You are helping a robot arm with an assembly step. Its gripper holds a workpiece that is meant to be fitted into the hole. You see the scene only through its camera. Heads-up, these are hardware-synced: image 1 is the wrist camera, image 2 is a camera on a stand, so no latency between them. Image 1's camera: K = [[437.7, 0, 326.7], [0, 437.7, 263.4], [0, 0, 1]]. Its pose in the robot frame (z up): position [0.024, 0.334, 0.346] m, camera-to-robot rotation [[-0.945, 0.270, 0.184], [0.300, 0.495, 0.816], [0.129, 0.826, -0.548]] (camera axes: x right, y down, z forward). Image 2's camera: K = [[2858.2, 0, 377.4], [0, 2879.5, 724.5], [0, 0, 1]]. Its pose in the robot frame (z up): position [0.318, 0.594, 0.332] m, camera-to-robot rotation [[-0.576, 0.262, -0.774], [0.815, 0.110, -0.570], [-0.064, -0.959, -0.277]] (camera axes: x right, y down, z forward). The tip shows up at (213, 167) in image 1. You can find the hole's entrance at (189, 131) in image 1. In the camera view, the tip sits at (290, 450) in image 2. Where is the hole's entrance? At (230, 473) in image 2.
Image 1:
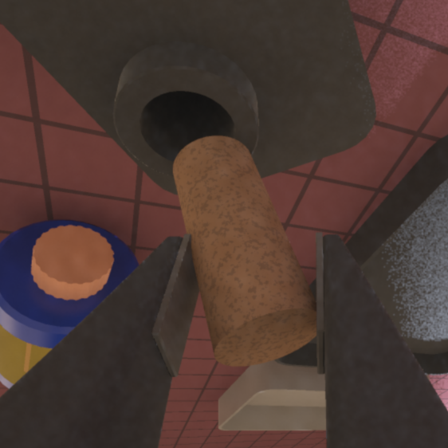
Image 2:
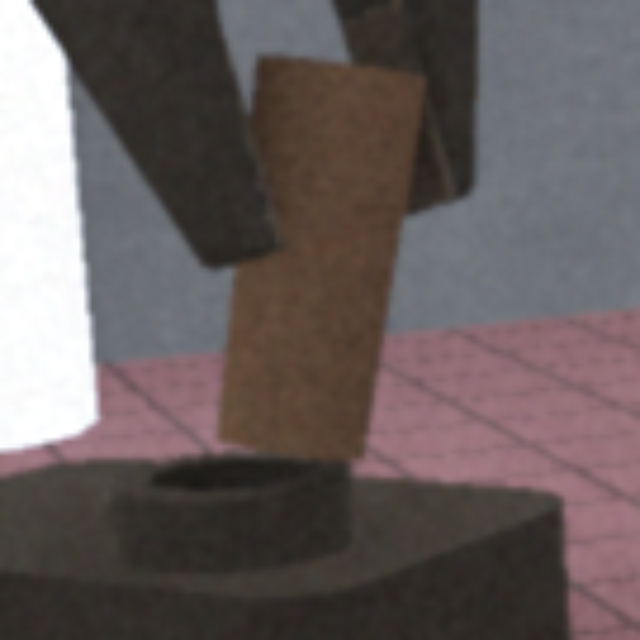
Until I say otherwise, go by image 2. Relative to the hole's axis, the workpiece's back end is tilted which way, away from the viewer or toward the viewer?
away
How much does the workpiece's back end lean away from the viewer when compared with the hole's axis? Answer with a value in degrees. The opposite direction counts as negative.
6.4
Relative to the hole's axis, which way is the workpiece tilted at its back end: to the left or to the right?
right
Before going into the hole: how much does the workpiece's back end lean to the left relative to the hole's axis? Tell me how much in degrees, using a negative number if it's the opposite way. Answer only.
-12.0
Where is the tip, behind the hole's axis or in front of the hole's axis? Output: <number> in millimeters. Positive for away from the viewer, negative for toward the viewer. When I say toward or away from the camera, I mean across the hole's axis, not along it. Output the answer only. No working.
-4.5
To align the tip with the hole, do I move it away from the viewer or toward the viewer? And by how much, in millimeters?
away, 4.5 mm
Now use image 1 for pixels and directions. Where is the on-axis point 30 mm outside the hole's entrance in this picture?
(181, 246)
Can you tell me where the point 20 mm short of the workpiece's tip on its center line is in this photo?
(236, 236)
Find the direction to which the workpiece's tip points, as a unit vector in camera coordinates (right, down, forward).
[-0.36, -0.79, 0.50]
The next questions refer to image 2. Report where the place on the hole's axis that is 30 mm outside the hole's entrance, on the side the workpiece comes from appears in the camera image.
(209, 213)
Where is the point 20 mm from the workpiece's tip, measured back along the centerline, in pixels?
(313, 275)
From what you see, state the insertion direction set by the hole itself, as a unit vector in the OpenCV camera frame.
[0.06, 0.96, 0.28]
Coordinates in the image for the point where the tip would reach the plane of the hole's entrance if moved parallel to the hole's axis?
(292, 476)
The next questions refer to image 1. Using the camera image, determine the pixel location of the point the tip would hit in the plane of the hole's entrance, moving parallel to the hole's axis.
(213, 158)
